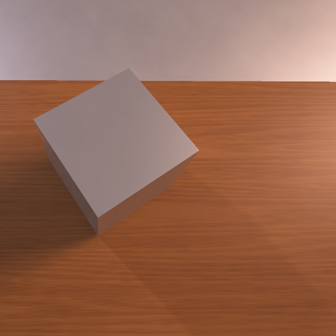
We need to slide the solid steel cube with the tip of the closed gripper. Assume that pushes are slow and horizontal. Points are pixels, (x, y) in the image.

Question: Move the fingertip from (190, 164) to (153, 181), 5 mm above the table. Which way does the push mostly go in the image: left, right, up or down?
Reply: left

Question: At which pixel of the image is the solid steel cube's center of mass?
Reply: (112, 157)

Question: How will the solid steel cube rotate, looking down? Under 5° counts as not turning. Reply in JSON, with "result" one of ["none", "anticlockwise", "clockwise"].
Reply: {"result": "clockwise"}
